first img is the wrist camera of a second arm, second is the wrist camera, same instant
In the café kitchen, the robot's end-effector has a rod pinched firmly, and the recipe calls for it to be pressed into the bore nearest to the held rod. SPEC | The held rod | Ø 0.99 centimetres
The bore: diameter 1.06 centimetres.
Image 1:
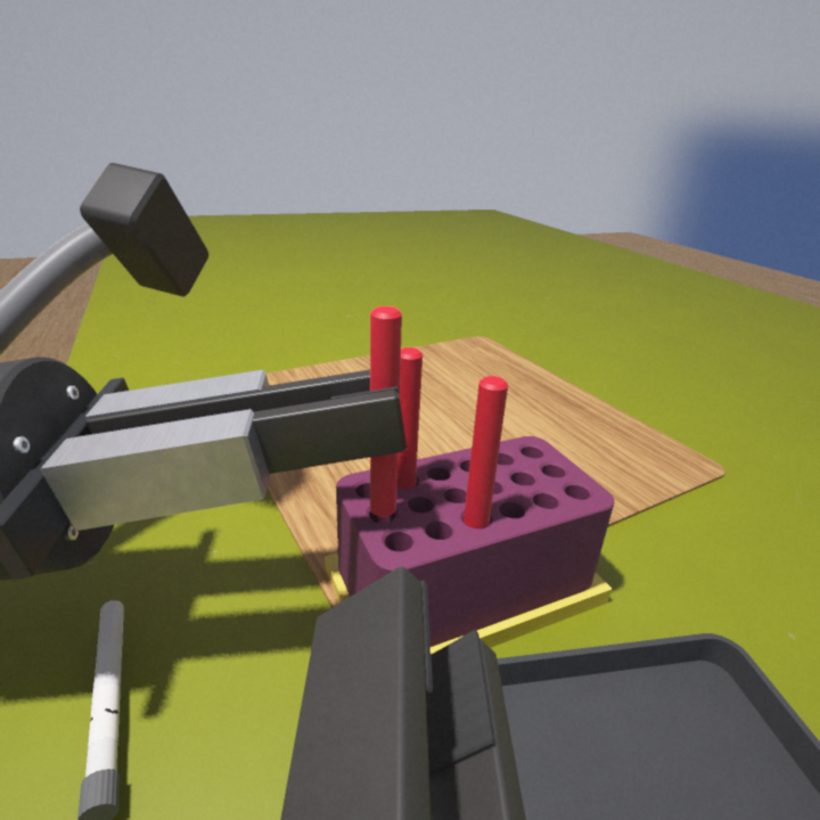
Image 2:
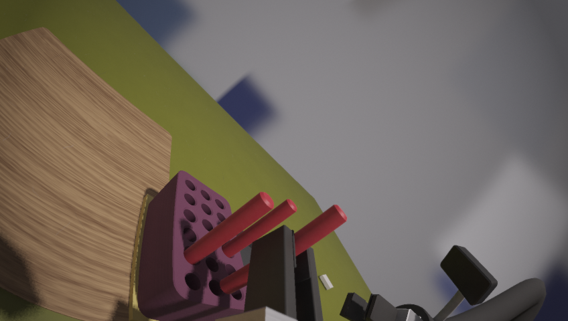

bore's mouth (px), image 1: (382, 512)
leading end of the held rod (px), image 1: (383, 510)
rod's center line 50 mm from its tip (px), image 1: (385, 393)
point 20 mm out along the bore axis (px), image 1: (383, 469)
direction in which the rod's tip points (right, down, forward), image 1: [-0.04, 0.88, 0.47]
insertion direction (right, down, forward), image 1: [-0.04, 0.88, 0.48]
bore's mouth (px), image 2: (217, 287)
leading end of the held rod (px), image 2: (224, 287)
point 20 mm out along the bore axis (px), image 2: (240, 273)
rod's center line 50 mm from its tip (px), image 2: (293, 245)
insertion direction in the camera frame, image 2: [-0.77, 0.62, 0.13]
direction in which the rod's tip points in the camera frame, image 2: [-0.77, 0.62, 0.13]
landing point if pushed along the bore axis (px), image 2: (221, 289)
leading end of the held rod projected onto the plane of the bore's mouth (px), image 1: (383, 517)
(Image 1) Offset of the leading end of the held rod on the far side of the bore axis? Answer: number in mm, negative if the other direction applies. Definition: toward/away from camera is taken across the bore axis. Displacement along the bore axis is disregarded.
-3
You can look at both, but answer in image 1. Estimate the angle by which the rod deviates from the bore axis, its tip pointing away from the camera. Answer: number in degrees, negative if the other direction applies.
0
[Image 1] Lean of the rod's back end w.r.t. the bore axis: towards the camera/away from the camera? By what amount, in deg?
0°
